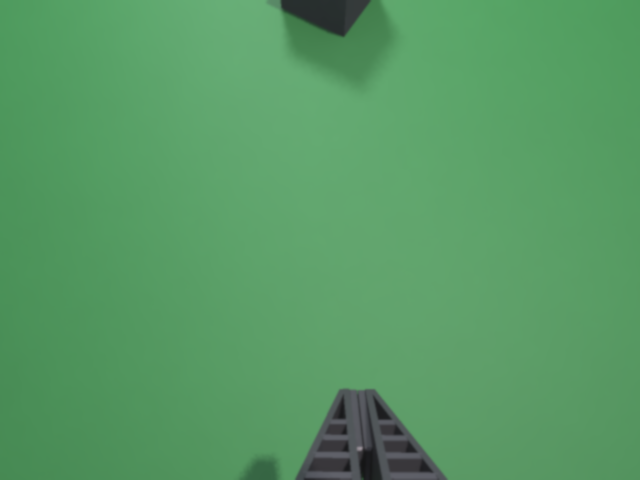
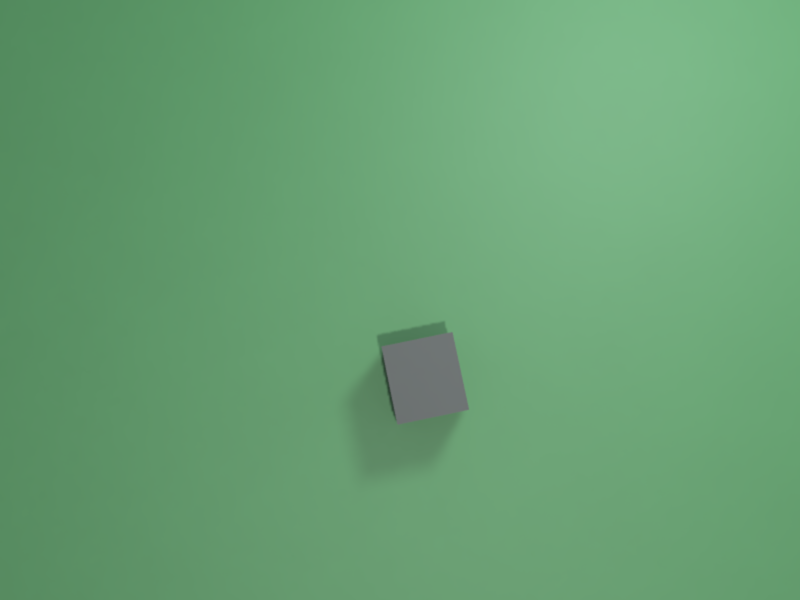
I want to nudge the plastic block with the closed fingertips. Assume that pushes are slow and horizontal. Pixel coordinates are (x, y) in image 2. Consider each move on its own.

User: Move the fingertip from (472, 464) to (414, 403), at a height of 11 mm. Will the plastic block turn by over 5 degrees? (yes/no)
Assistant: yes

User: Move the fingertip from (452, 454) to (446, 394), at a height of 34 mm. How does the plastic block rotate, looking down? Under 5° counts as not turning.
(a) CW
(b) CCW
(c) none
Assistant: b

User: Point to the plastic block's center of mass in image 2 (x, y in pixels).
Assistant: (424, 379)

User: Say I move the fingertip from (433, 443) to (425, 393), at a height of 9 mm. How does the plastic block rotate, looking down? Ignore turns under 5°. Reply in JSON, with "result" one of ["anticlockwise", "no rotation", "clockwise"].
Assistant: {"result": "no rotation"}

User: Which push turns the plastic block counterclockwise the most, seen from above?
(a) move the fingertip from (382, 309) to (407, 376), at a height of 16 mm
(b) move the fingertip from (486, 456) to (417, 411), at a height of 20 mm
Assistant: (a)
